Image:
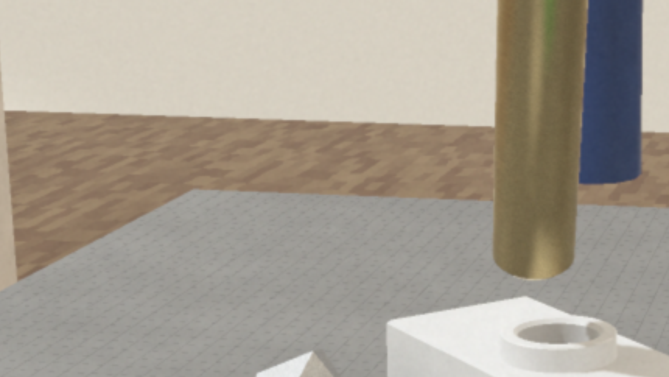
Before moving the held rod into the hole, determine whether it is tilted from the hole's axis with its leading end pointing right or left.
Left
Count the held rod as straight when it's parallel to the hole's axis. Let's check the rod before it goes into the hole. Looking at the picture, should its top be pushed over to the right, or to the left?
Left
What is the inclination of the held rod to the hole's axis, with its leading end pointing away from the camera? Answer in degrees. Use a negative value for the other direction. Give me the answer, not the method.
22.5
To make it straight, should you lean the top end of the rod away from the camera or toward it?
away
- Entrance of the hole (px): (558, 330)
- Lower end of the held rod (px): (533, 259)
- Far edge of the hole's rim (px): (558, 319)
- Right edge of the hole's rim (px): (599, 330)
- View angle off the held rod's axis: 53.3°
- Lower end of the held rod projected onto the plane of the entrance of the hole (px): (533, 331)
